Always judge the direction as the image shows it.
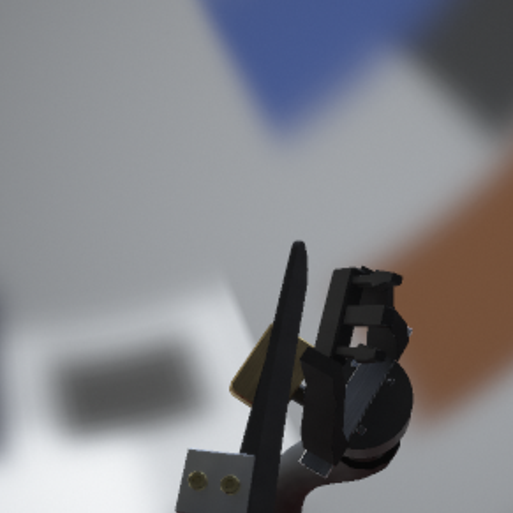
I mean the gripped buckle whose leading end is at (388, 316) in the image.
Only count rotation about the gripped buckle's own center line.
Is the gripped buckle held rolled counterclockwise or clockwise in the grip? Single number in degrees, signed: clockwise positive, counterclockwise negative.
-22.5
